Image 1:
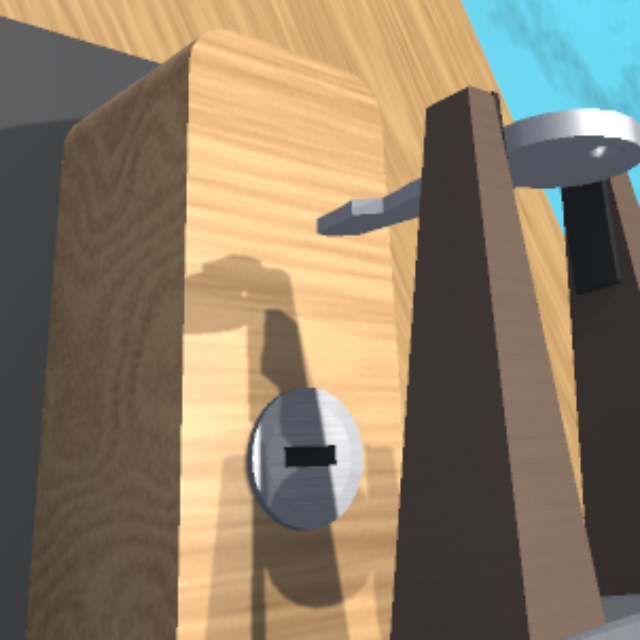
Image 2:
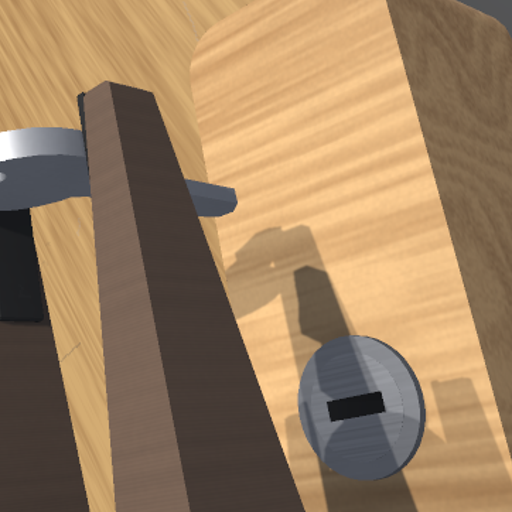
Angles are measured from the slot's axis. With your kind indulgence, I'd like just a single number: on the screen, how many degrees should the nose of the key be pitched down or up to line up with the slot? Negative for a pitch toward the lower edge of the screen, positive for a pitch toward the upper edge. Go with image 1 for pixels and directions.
-4.1°
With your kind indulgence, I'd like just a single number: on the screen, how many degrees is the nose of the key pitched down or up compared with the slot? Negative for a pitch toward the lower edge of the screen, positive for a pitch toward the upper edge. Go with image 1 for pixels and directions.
+4.1°
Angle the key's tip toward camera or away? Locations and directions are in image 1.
away
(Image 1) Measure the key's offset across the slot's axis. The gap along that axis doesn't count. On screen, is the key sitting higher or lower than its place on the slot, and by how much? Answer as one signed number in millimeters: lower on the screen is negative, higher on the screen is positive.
+29.1 mm
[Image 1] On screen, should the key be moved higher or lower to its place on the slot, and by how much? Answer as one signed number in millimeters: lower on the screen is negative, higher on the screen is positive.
-29.1 mm
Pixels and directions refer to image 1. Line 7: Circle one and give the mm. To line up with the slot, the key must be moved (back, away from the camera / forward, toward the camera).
Forward, toward the camera, 3.3 mm
